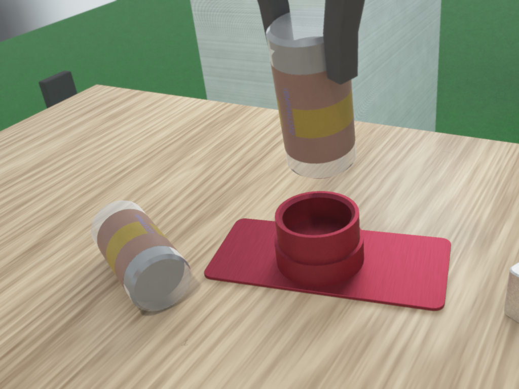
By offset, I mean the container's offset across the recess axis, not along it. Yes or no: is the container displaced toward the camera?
Yes

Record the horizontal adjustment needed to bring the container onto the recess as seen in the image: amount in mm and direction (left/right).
4.8 mm left

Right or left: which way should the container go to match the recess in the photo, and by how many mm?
Left, 4.8 mm

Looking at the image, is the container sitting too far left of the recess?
No

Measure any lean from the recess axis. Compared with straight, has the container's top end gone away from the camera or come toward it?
Toward

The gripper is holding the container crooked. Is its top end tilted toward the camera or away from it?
toward

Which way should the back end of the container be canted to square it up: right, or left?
It should be canted right.

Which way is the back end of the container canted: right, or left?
It's canted left.
